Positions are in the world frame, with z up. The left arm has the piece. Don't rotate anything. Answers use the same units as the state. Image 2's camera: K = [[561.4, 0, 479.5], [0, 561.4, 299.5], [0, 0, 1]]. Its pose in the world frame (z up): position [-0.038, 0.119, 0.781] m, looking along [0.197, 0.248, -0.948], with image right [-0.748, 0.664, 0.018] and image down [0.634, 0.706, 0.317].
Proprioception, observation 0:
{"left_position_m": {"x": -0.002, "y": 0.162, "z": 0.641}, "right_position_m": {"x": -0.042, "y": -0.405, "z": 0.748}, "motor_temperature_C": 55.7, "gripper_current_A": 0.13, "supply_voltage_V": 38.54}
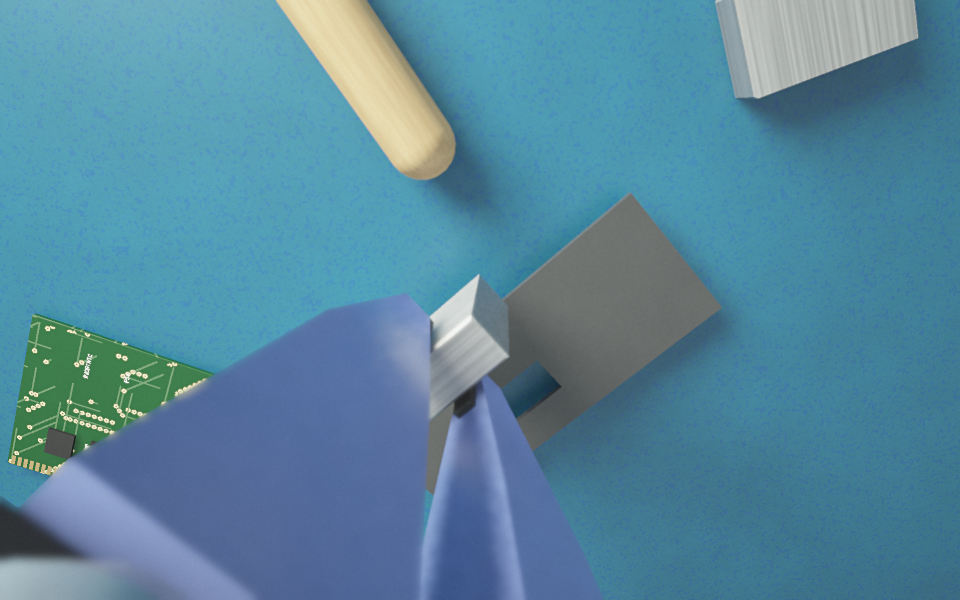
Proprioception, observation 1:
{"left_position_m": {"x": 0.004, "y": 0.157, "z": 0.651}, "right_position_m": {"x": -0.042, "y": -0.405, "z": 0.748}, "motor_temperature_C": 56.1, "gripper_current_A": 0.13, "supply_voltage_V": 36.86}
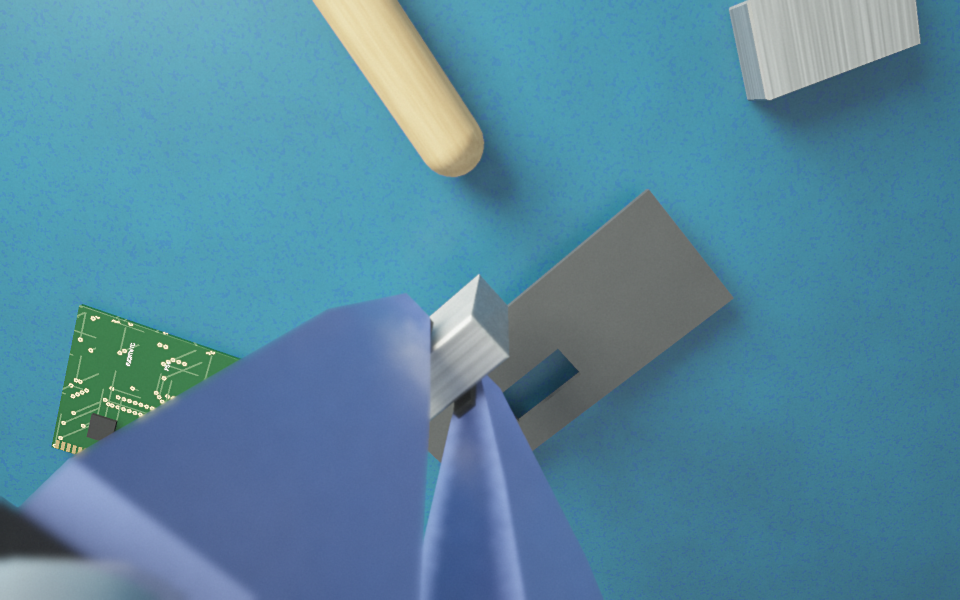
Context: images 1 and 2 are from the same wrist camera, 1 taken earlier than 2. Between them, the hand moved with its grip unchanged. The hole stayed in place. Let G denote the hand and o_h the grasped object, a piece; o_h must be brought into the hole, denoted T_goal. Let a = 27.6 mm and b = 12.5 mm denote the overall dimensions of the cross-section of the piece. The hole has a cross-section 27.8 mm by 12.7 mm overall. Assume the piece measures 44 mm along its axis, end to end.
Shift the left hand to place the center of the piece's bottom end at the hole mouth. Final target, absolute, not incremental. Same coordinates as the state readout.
{"x": 0.005, "y": 0.198, "z": 0.633}
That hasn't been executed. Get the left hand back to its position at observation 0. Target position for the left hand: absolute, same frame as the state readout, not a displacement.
{"x": -0.002, "y": 0.162, "z": 0.641}
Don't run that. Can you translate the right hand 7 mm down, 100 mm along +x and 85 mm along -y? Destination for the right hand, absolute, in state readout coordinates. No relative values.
{"x": 0.058, "y": -0.490, "z": 0.741}
